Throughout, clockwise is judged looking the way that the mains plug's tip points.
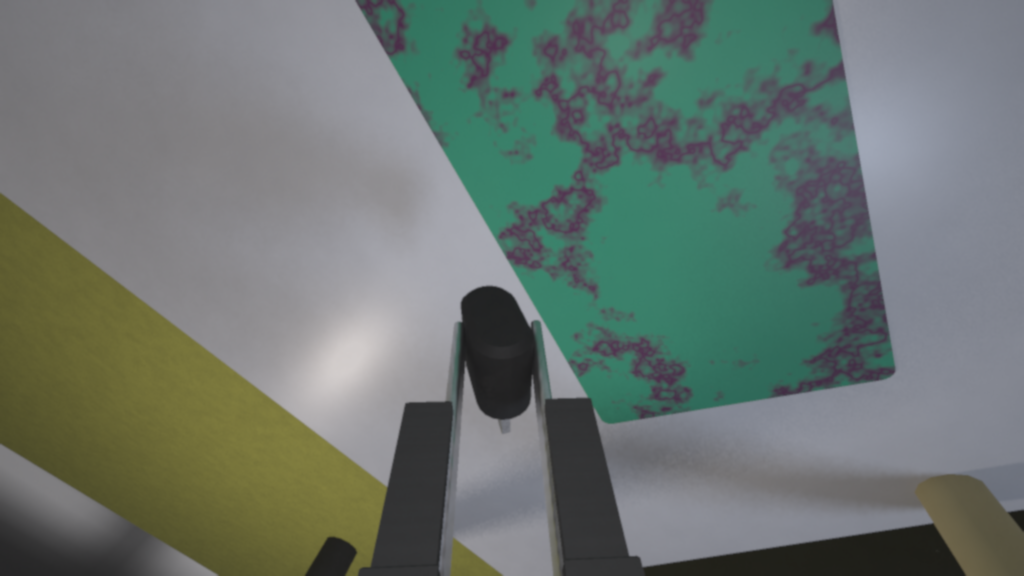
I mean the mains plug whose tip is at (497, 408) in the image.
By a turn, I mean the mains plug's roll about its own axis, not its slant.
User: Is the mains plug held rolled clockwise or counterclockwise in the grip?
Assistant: counterclockwise
